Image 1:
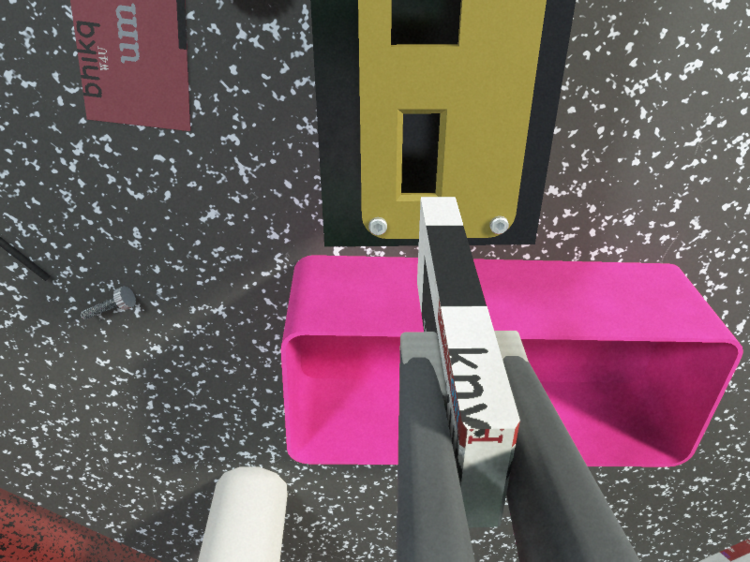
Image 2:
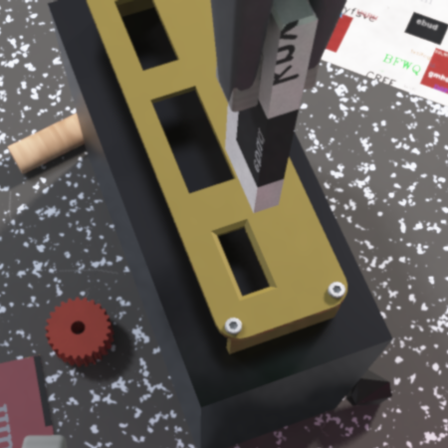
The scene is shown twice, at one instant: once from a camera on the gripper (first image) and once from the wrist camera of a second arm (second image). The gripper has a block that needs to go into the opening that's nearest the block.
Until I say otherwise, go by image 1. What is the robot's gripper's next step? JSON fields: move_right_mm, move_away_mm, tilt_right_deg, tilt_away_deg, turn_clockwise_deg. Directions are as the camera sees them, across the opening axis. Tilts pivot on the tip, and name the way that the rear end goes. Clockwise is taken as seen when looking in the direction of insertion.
{"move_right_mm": 0.6, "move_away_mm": 1.1, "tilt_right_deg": 0, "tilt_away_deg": 0, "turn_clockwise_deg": 0}

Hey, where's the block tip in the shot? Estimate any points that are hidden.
[434, 240]

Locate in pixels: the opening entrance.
[420, 157]

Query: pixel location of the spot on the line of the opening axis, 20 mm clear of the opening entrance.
[425, 183]

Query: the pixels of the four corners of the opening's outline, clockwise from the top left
[403, 115], [441, 114], [436, 196], [401, 196]

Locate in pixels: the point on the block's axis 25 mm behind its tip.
[446, 298]

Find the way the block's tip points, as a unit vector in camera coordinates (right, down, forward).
[-0.03, -0.56, 0.83]

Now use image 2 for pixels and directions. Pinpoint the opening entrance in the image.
[243, 259]

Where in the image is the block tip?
[251, 177]

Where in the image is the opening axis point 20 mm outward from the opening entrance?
[247, 234]

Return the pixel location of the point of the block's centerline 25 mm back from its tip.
[258, 125]

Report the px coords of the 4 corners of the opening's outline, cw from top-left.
[216, 233], [244, 224], [271, 285], [242, 295]

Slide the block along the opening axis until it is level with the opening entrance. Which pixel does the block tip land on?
[240, 257]

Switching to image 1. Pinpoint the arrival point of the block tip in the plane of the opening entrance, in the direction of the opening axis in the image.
[417, 154]

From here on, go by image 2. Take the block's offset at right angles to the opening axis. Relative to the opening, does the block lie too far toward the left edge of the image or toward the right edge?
It lies too far toward the left edge.
